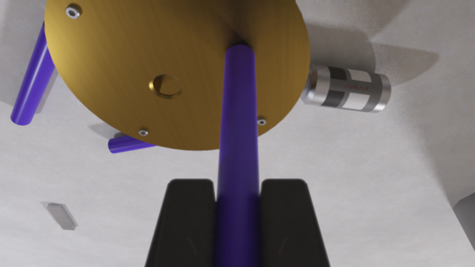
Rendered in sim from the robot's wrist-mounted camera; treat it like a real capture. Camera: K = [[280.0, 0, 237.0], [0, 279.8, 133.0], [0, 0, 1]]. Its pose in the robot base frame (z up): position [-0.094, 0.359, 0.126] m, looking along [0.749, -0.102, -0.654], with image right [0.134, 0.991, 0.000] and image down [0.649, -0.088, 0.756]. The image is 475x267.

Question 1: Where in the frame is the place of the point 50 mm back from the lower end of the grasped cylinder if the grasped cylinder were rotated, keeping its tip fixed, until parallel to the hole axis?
(241, 168)
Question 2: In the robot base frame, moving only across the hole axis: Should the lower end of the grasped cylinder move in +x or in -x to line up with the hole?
+x
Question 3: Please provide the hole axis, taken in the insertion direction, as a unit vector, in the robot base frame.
[0.00, 0.00, -1.00]
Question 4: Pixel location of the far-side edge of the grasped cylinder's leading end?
(237, 68)
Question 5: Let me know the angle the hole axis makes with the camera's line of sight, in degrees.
42°
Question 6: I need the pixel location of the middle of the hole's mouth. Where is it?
(166, 86)
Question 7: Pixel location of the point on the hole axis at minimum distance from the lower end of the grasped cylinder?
(165, 87)
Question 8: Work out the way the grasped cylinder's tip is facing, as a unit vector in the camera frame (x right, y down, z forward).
[0.01, -0.81, 0.59]
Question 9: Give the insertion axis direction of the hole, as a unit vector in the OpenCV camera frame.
[0.00, -0.76, 0.65]
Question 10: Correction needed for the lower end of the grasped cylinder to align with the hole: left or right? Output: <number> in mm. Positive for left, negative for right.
27
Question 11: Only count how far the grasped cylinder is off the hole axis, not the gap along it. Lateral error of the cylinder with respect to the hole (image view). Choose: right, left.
Right
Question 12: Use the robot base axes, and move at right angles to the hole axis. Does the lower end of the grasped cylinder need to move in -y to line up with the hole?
Yes
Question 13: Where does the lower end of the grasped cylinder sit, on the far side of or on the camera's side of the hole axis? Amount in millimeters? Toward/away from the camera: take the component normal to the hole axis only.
Camera's side, 21 mm
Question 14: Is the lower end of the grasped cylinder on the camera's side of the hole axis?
Yes
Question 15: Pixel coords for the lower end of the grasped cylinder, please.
(240, 57)
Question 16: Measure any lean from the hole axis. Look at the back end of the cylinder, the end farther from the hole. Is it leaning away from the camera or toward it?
Away
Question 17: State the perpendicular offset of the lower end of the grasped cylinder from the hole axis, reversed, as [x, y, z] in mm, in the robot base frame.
[10.6, -32.5, 0.0]
